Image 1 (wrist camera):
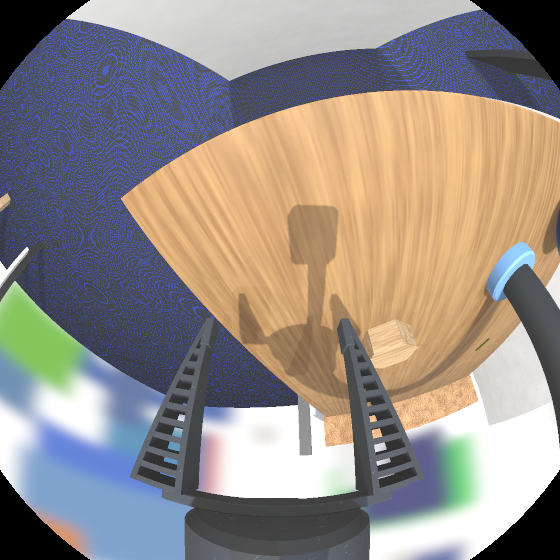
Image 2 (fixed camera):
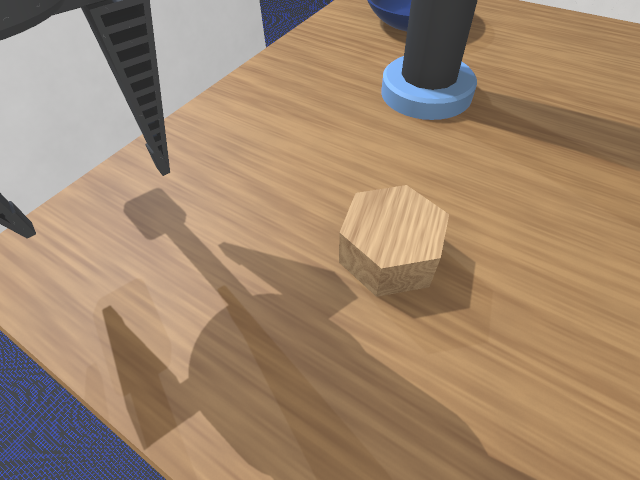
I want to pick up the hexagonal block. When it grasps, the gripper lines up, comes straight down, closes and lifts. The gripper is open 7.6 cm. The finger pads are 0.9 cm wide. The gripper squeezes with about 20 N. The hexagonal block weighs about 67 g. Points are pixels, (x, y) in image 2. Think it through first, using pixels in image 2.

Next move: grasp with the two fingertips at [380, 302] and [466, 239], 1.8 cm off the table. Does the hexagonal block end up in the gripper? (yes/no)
Way in: clear.
The fingers overlap it by 1.6 cm from their tips.
They meet a corner or a slope.
That's too steep for friction to hold.
Answer: no
